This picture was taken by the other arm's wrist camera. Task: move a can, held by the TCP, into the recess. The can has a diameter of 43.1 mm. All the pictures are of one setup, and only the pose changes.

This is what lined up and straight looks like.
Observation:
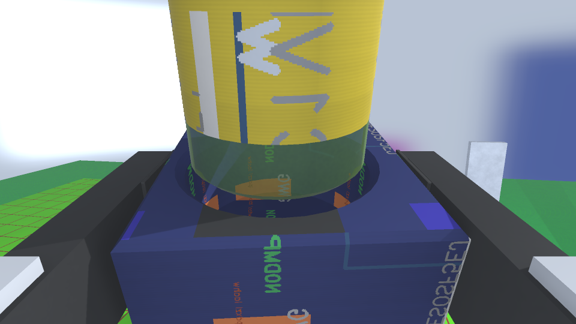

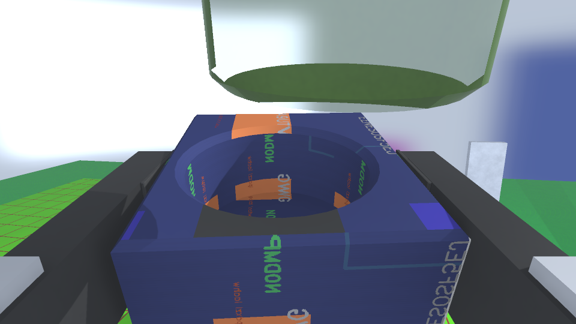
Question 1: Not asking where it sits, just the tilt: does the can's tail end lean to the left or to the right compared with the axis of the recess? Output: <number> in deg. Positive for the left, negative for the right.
1

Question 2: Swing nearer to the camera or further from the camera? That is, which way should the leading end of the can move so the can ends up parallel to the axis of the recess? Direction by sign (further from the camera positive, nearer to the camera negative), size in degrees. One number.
1

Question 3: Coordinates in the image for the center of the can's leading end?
(340, 79)

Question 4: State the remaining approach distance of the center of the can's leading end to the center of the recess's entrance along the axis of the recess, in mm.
24.5 mm
